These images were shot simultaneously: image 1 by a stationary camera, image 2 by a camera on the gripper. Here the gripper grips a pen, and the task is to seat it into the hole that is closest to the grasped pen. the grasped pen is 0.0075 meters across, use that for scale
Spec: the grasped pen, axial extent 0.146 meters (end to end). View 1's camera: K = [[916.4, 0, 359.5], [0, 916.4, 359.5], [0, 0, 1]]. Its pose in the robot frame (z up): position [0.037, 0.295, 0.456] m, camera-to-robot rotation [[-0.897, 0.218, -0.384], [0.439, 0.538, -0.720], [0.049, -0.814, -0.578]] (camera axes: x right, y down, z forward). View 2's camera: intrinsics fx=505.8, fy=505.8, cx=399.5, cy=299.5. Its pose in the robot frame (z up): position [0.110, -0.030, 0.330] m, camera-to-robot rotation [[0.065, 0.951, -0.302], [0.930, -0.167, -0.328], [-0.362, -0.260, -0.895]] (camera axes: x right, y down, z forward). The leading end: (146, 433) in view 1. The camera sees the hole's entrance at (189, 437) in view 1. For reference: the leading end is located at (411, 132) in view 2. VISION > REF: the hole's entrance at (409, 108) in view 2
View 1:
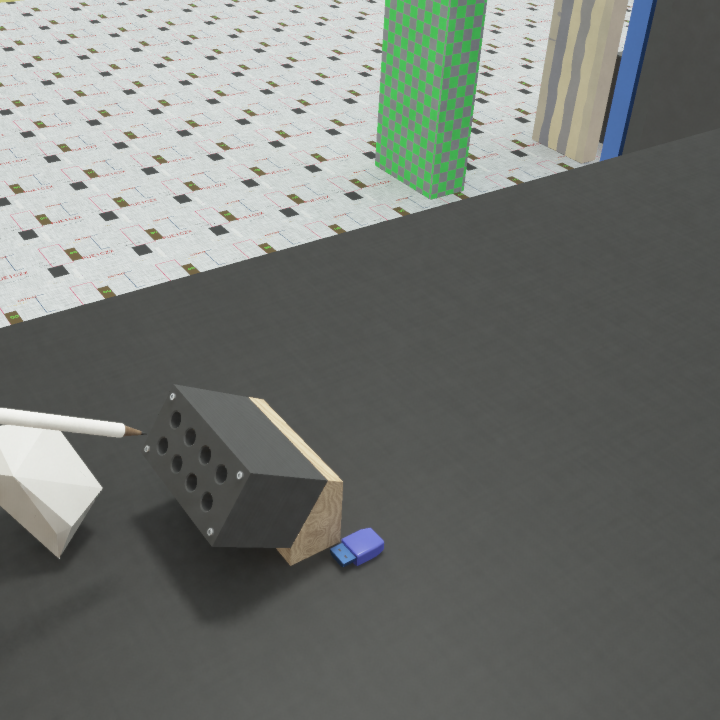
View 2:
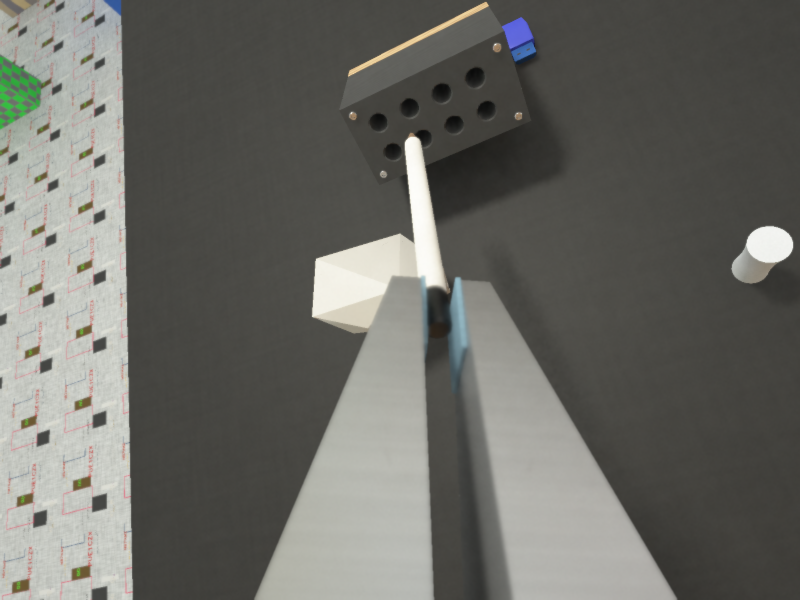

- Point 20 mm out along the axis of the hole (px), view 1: (160, 433)
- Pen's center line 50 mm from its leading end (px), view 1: (66, 423)
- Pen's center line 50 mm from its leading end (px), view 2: (417, 174)
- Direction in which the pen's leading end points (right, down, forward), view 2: [-0.03, -0.61, 0.79]
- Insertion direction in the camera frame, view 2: [0.00, -0.65, 0.76]
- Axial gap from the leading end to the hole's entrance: 28 mm
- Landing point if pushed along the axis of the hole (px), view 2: (410, 111)
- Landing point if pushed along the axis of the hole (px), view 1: (188, 438)
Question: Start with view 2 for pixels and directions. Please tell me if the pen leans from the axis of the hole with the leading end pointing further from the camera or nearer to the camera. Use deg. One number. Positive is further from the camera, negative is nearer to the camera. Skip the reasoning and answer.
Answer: 3
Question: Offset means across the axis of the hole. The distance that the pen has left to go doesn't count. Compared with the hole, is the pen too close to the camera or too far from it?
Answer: Too far
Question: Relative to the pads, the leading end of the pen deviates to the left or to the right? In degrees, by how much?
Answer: Left, 3°
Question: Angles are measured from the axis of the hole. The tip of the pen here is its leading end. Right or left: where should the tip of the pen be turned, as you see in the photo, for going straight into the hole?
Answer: right
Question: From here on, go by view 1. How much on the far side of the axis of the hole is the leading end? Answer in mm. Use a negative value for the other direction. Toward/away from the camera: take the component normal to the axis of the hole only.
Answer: 1
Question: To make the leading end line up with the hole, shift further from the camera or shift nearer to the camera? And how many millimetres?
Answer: Nearer, 1 mm
